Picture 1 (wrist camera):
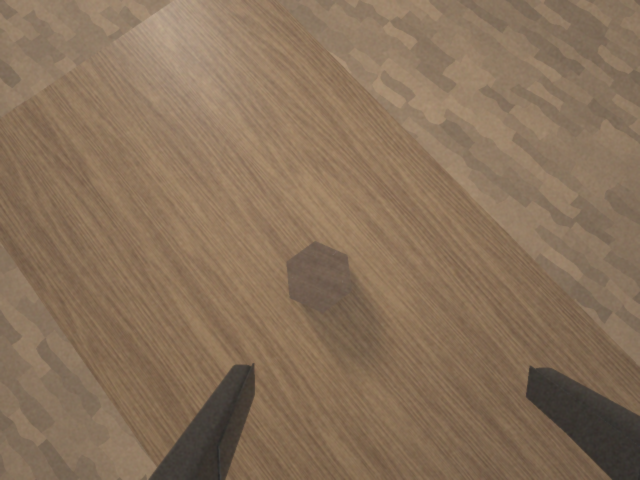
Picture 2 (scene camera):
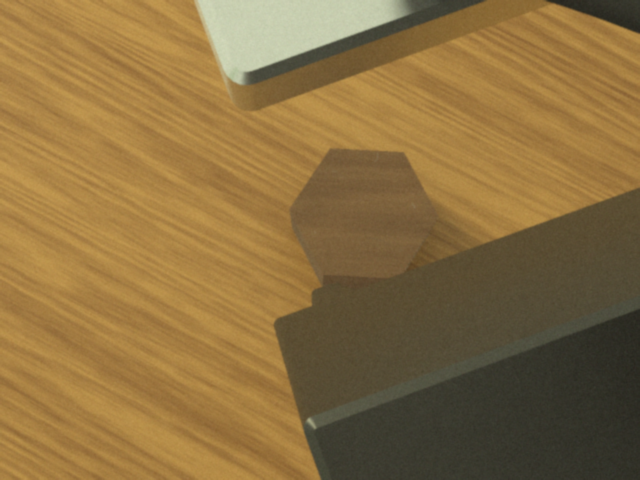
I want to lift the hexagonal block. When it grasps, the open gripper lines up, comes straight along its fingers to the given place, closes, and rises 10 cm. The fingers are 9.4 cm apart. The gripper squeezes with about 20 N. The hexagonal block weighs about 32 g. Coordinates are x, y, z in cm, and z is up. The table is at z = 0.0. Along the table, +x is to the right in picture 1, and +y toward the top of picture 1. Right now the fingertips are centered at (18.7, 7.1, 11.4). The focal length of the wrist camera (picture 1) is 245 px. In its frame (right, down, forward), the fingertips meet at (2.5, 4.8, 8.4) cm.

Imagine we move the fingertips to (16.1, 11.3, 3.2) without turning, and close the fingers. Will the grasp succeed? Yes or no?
Yes
